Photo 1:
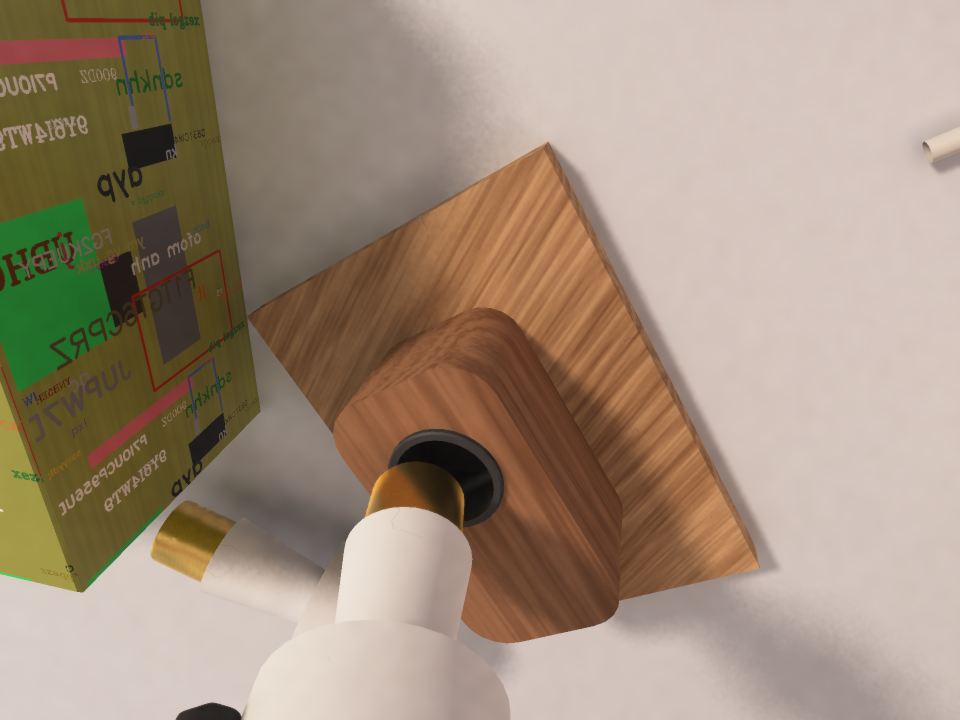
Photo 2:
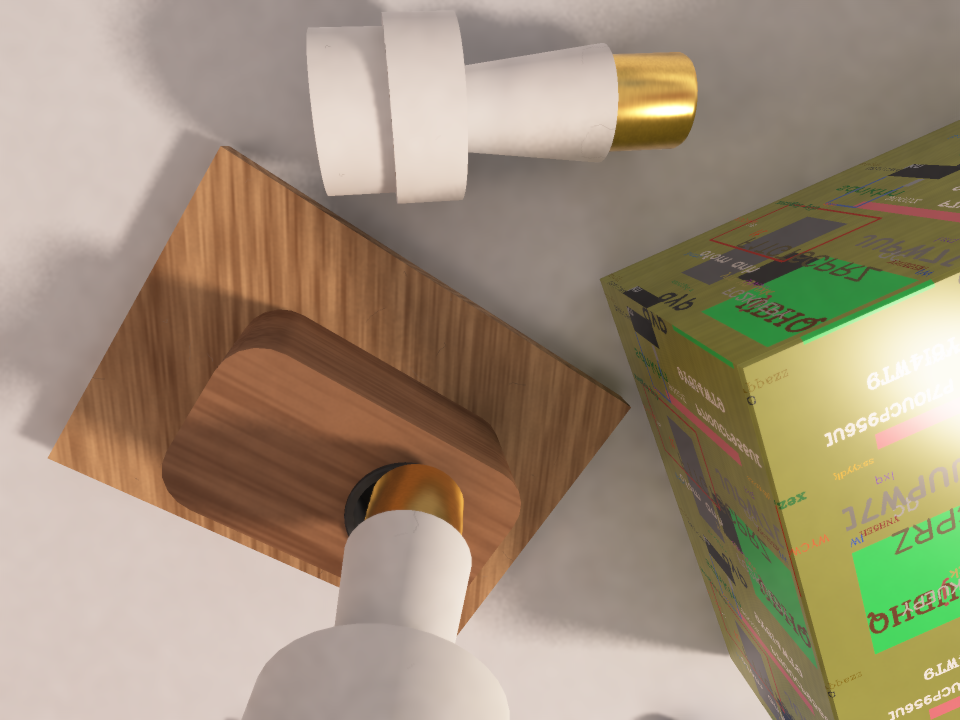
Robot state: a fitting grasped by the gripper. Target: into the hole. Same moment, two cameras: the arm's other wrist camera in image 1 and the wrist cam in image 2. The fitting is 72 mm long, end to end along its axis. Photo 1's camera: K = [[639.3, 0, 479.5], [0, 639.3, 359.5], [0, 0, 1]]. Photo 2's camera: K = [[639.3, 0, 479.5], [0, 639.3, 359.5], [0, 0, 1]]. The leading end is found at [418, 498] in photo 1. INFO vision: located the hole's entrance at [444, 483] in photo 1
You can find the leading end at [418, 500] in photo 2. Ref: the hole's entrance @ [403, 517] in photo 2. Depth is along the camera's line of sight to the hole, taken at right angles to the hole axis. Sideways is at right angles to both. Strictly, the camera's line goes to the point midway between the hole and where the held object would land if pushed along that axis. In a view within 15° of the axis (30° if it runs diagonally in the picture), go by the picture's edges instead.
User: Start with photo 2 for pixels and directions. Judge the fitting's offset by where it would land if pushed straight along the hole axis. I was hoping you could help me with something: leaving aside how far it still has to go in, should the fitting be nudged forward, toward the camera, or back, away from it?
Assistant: back

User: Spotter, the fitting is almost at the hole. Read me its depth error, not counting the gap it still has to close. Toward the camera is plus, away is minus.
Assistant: +5 mm

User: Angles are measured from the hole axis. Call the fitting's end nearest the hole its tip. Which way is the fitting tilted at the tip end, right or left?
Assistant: Right

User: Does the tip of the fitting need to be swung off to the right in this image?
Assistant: No.

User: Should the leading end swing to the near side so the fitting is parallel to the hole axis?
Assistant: No

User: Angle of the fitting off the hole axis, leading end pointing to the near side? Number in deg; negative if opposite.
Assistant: 6
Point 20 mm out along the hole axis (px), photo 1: [412, 556]
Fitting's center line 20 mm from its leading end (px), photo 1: [405, 571]
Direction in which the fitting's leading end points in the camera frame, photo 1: [0.02, -0.43, 0.90]
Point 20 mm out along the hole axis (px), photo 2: [406, 580]
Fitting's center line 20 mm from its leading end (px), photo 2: [405, 574]
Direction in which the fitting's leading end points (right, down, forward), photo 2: [0.02, -0.43, 0.90]
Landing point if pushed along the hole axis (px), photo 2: [417, 495]
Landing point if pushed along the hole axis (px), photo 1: [421, 492]
